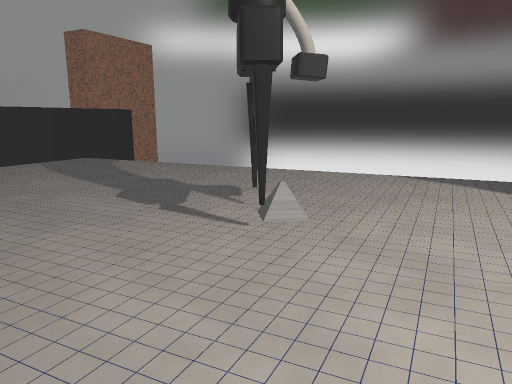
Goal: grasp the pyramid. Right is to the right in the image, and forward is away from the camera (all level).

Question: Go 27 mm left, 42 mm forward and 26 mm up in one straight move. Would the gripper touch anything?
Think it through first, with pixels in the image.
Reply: Path of the gripper's tip: [257, 194] to [234, 165]
Height above the table: 23 mm to 50 mm
Nothing is in the way.
Answer: No
